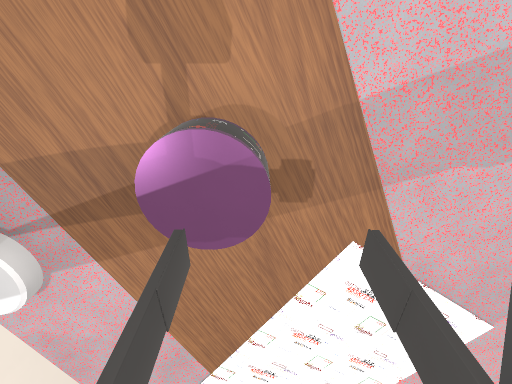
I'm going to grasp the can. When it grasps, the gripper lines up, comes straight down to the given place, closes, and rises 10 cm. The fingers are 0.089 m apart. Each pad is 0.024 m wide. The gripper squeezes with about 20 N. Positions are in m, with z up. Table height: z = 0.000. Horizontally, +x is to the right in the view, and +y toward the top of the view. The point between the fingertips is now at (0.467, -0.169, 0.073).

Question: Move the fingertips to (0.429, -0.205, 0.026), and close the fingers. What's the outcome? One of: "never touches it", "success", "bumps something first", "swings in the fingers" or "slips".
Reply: slips

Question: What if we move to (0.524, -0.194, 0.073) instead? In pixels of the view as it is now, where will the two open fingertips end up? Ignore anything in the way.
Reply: (296, 282) and (457, 282)

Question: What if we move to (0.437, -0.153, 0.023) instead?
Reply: (157, 178) and (292, 179)
